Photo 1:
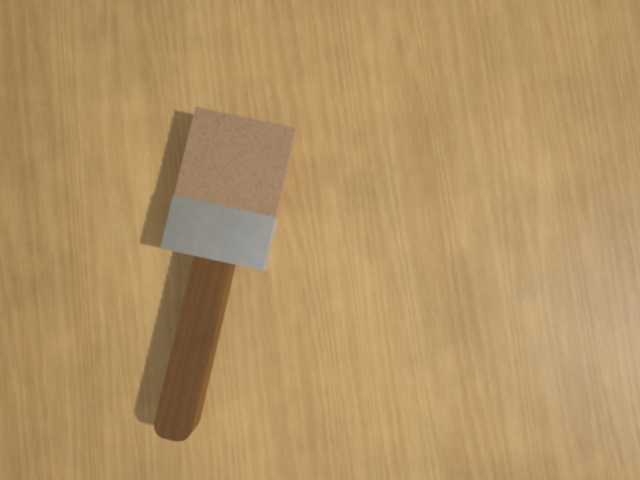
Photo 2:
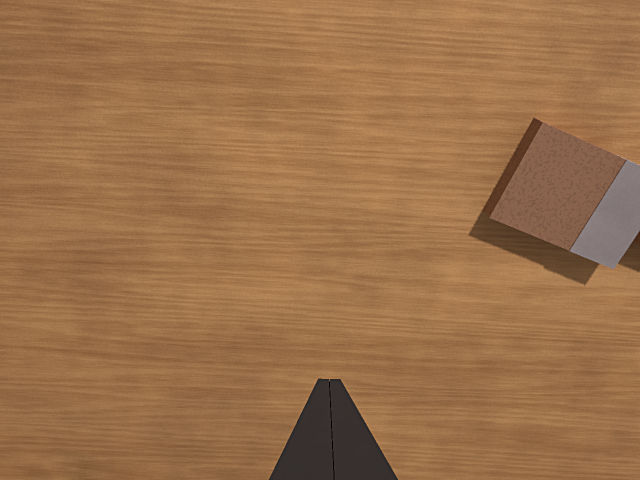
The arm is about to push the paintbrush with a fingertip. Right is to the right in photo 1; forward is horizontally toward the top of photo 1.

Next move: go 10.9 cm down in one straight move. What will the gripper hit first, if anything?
Nothing
